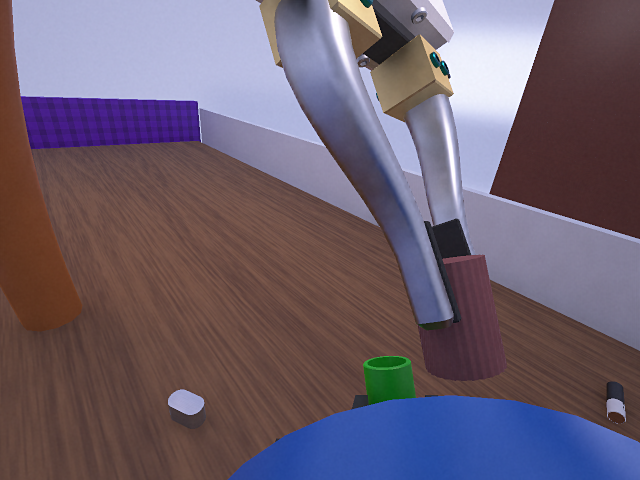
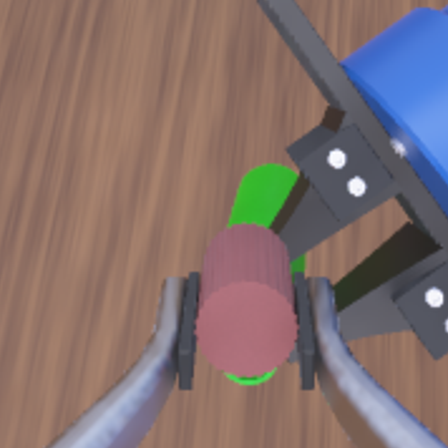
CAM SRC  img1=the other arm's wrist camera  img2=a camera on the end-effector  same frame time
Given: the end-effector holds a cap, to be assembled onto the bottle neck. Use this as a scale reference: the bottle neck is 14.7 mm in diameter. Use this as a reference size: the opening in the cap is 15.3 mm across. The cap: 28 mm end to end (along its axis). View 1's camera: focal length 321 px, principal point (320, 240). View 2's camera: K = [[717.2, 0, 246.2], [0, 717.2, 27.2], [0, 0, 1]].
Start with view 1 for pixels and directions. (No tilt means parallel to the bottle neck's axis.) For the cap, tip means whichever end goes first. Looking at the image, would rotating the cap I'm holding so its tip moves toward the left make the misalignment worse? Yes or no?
No
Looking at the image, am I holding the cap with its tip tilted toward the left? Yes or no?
No
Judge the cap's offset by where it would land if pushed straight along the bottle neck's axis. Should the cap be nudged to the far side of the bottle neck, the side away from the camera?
Yes
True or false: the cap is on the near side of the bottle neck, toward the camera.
True
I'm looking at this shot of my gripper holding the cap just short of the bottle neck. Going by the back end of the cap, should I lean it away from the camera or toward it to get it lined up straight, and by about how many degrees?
Away from the camera, 5°
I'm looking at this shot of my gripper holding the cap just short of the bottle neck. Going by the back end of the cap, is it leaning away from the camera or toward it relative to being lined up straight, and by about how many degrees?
Toward the camera, 5°
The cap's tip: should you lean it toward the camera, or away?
toward
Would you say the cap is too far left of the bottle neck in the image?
No
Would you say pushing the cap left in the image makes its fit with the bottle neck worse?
No
